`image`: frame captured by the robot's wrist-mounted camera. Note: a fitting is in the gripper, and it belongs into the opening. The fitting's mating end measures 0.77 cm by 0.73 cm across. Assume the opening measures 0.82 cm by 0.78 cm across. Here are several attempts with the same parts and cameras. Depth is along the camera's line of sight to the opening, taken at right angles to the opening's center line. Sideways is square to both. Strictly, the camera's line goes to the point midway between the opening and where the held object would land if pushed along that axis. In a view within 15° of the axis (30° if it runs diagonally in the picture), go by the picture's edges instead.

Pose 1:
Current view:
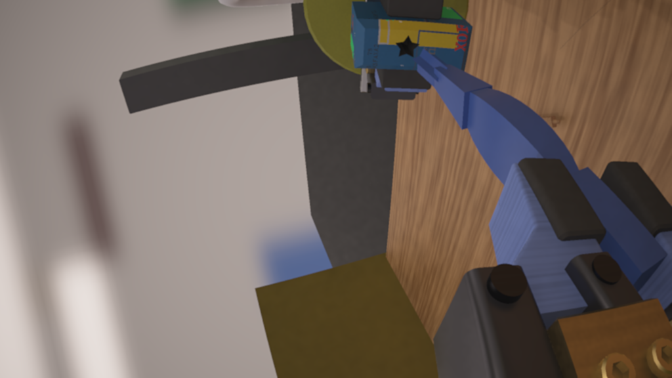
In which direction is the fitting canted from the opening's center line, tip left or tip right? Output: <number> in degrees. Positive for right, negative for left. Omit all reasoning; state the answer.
-12
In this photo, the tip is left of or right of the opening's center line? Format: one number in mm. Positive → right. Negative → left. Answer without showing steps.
3
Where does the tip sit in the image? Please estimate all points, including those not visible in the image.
(423, 60)
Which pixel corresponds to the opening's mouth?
(407, 47)

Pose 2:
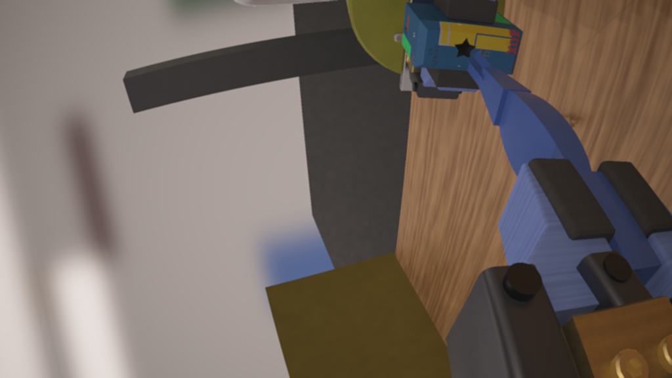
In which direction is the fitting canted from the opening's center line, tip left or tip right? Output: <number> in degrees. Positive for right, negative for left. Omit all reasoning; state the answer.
0
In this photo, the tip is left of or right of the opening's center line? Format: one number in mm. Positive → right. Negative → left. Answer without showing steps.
0
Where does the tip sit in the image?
(475, 61)
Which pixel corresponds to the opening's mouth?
(464, 49)

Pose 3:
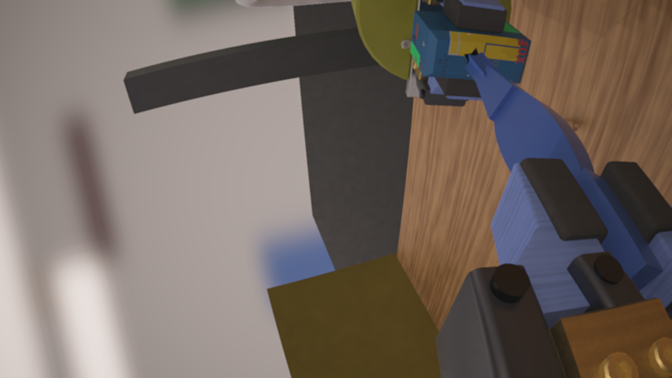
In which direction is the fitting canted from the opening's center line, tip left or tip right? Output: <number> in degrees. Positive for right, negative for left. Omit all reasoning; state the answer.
0
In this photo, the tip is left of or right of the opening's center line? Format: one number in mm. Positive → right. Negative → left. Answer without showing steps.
-3
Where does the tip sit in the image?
(475, 61)
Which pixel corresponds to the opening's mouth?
(474, 58)

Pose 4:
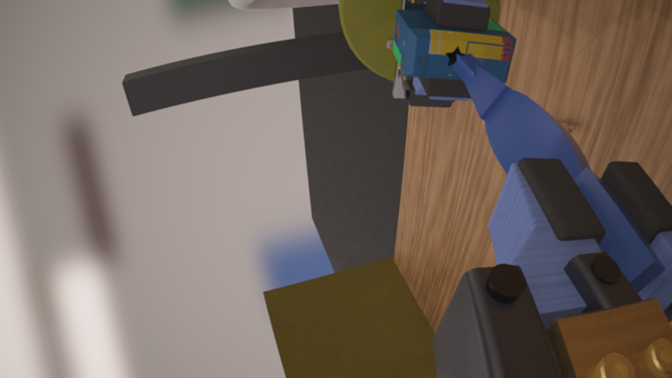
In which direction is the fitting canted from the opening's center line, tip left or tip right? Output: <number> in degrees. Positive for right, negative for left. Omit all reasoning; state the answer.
-4
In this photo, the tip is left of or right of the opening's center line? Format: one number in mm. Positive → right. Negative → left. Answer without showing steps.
0
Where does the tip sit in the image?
(462, 62)
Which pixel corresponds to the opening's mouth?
(456, 57)

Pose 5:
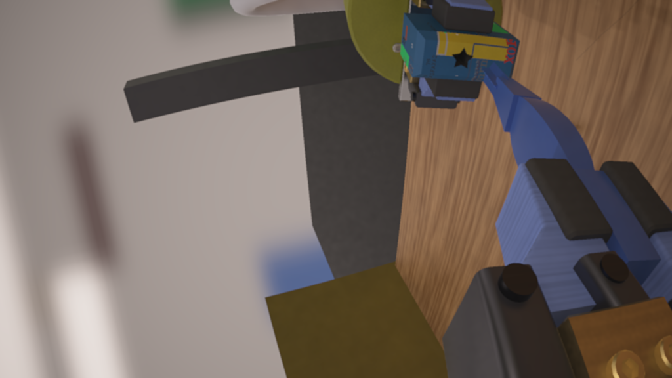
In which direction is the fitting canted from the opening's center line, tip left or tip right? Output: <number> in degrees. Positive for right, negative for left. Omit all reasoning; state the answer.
5
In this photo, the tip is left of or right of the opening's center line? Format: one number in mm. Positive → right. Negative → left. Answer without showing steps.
7
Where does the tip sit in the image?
(491, 72)
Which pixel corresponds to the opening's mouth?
(462, 58)

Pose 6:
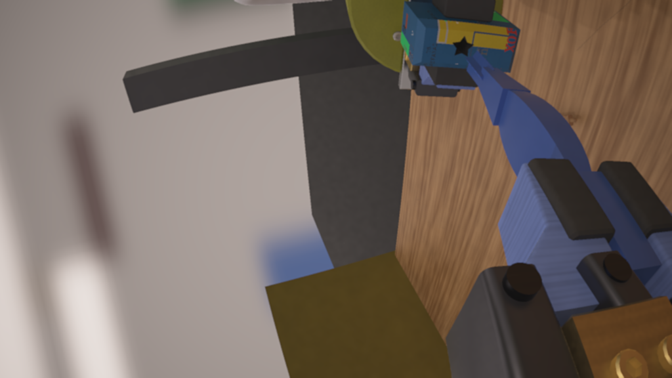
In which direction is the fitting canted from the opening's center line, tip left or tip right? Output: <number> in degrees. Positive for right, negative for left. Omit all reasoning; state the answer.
0
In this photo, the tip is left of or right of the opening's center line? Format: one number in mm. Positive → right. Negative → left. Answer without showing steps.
0
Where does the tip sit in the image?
(474, 61)
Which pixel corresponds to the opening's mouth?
(462, 47)

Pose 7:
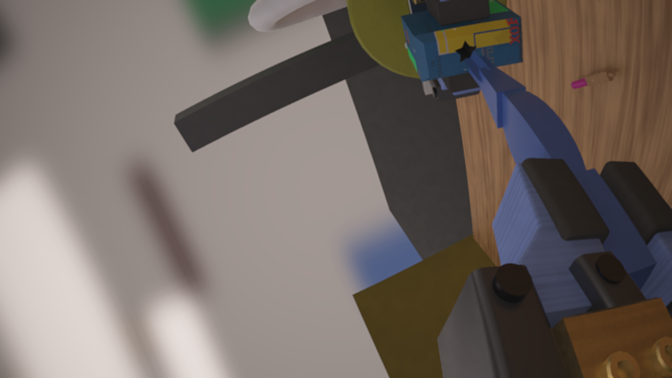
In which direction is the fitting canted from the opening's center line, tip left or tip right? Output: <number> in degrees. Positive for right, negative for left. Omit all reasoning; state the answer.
0
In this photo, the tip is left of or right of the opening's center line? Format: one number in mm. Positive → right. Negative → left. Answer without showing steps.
0
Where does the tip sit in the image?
(474, 61)
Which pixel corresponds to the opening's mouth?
(466, 51)

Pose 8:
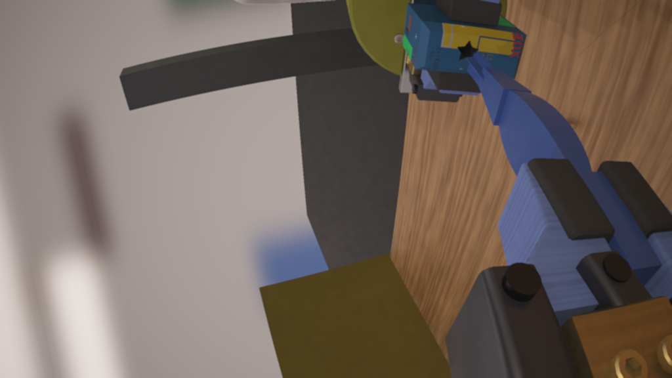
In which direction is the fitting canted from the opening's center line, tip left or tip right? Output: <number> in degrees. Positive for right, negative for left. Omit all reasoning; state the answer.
0
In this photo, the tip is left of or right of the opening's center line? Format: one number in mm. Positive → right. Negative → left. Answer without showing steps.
0
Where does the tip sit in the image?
(475, 61)
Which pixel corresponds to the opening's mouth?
(467, 51)
